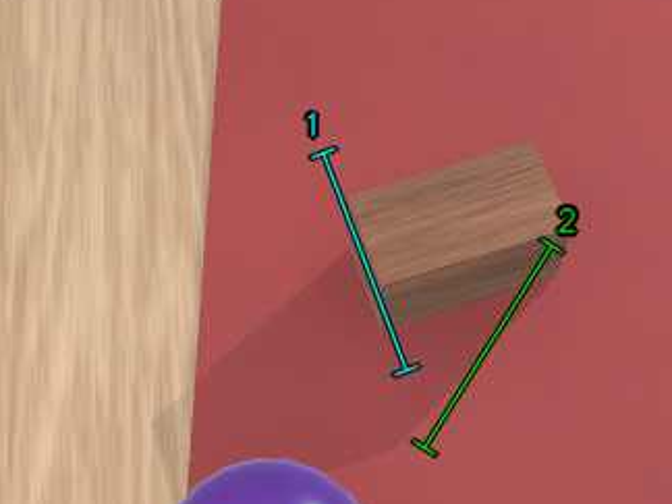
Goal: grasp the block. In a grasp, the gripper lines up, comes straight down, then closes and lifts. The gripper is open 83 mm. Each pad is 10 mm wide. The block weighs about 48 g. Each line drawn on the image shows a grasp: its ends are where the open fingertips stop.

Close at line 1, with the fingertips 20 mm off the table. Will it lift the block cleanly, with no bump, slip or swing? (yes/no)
yes
